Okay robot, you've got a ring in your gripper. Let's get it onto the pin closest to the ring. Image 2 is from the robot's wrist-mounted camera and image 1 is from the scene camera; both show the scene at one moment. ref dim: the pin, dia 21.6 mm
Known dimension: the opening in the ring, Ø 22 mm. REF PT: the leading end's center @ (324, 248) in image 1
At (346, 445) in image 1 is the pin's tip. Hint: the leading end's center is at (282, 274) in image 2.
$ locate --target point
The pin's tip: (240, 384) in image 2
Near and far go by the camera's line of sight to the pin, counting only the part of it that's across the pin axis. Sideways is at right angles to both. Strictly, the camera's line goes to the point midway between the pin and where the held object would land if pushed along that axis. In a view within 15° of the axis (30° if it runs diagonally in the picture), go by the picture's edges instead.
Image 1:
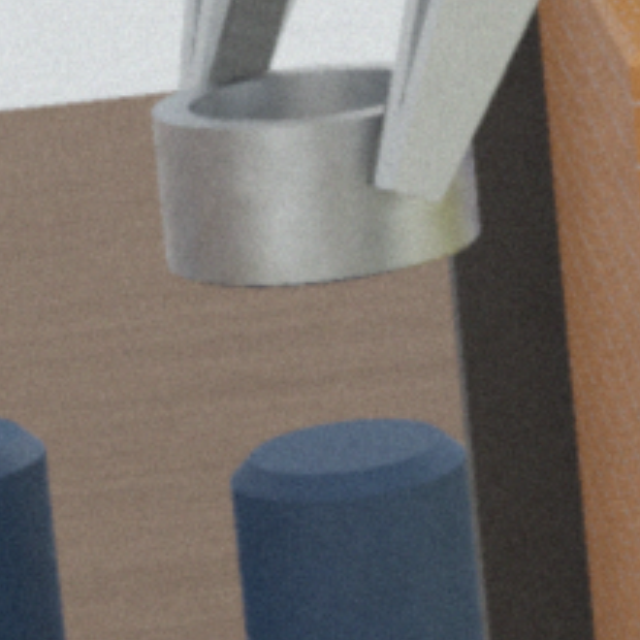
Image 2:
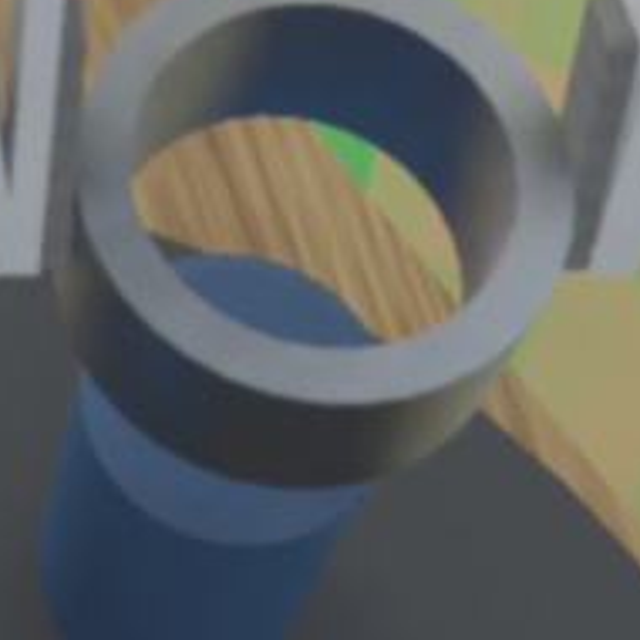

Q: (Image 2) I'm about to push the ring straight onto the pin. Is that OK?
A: Yes. It's lined up and straight, so push it straight on.
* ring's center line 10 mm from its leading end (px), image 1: (314, 141)
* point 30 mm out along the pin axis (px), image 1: (315, 126)
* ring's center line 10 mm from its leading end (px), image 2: (310, 203)
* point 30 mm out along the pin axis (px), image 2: (317, 191)
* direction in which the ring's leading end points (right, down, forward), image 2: [0.00, 0.46, 0.89]
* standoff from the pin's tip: 18.6 mm
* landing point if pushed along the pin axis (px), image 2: (238, 386)
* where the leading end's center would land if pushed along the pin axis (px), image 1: (344, 445)
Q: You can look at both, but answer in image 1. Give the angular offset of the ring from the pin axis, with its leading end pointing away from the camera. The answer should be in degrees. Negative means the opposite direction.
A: 0.0
